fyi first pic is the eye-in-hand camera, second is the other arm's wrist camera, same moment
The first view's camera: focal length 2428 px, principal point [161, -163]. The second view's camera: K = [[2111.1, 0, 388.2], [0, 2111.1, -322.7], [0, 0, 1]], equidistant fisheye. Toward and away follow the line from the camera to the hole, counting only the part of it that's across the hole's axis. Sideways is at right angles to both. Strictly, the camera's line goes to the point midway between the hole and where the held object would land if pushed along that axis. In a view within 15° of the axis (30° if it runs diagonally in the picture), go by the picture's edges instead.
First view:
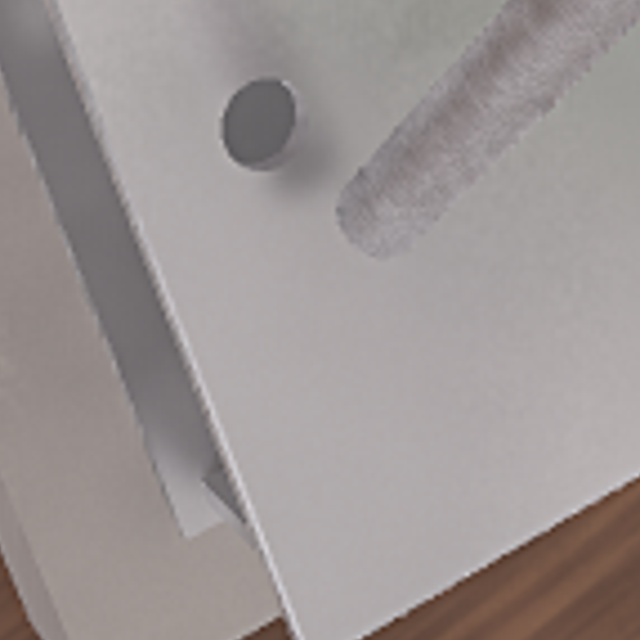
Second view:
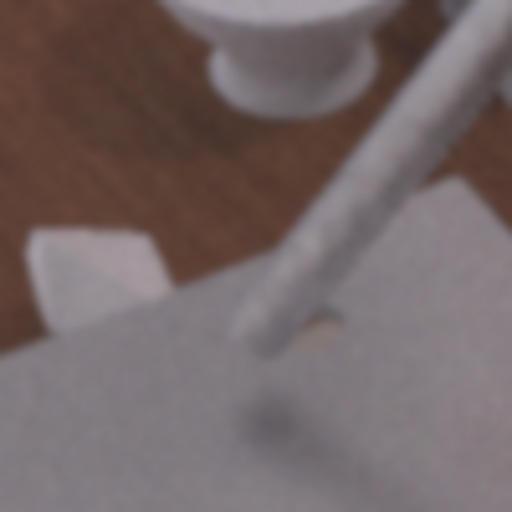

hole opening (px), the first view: [265, 124]
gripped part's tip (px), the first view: [378, 216]
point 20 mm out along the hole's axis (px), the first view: [367, 183]
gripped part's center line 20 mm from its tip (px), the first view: [465, 123]
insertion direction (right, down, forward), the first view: [-0.36, -0.12, 0.93]
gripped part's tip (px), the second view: [254, 333]
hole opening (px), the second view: [310, 326]
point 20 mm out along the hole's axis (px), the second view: [301, 200]
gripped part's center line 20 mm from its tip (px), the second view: [354, 209]
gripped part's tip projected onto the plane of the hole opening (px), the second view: [259, 379]
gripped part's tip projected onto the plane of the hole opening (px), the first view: [340, 193]
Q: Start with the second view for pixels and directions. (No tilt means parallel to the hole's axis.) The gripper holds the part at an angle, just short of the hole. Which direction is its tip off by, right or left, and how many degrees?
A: Left, 35 degrees
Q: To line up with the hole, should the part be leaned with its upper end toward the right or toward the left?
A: Its upper end should be leaned toward the left.
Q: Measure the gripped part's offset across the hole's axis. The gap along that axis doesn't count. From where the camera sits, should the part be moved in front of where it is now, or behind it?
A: behind
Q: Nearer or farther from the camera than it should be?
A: nearer
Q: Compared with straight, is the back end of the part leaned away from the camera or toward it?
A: Away from the camera
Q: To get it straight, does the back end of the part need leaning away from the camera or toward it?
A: Toward the camera
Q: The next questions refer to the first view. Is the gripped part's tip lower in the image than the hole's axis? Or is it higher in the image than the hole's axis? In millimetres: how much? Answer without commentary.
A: 2 mm lower
